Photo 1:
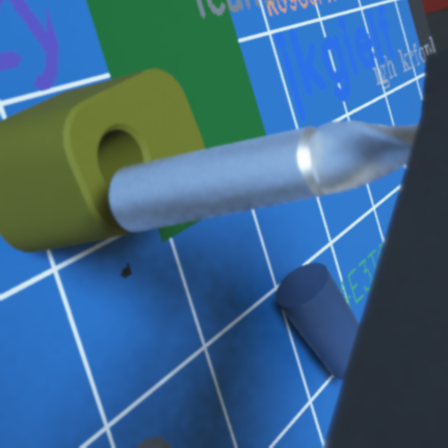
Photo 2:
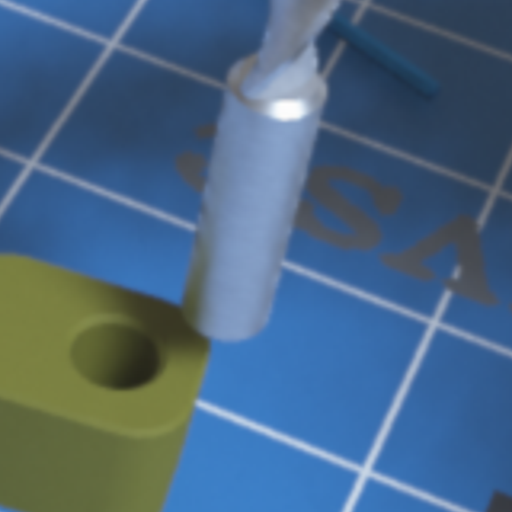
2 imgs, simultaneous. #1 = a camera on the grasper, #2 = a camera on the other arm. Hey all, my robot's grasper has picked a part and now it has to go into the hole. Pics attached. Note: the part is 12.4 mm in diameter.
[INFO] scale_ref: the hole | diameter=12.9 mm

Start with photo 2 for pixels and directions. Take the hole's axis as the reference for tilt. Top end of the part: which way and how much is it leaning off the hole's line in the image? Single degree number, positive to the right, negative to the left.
-2°

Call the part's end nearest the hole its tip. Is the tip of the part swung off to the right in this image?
Yes.

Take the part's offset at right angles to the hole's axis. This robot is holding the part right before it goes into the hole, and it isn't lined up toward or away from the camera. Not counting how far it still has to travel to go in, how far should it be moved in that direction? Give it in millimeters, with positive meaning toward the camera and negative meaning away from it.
+3.5 mm

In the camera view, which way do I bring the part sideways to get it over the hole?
To the left

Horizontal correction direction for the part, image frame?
left

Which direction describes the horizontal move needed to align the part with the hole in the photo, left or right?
Left
